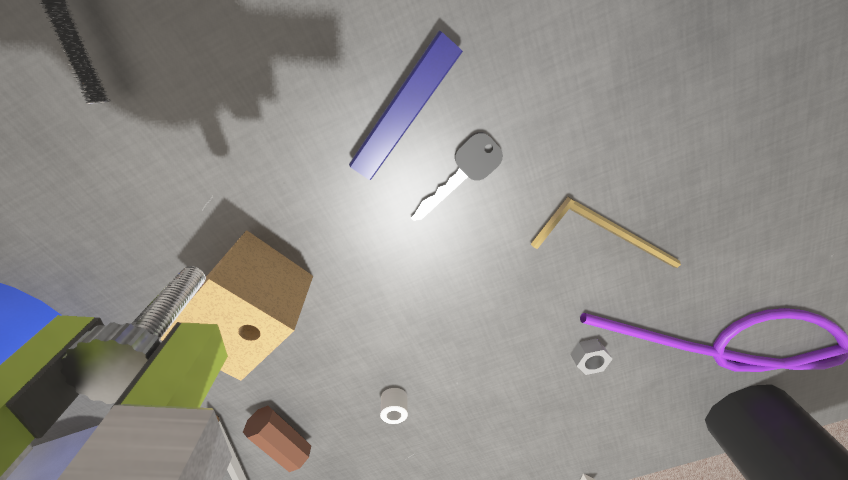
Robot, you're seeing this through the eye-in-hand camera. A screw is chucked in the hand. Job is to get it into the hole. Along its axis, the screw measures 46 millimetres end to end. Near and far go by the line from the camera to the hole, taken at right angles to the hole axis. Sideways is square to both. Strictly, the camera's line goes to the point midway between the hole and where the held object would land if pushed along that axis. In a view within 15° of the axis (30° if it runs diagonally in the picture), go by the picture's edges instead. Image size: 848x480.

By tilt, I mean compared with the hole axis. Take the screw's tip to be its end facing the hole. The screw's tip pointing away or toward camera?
away

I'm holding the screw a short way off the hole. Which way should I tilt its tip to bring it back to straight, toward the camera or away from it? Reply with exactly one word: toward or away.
toward

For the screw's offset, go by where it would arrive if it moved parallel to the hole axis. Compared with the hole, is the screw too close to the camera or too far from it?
Too close

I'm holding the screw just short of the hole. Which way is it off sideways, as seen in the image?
Left.

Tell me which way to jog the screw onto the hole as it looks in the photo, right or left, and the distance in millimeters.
Right, 27.7 millimeters
